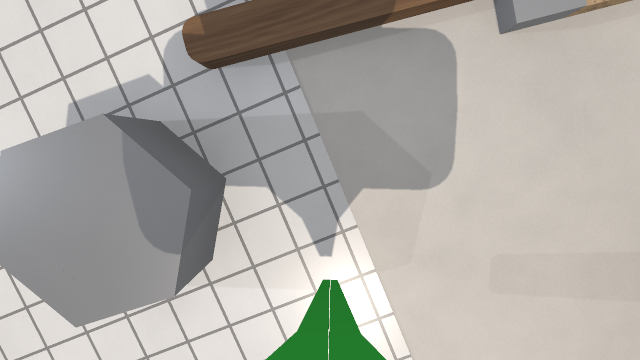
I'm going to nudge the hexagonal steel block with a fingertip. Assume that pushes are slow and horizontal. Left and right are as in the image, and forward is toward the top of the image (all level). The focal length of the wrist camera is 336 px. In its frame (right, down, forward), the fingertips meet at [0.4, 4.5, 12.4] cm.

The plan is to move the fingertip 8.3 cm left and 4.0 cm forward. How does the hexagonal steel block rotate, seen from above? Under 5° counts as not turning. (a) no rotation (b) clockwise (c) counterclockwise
c

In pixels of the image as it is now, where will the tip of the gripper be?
[103, 191]

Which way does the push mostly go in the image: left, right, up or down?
left
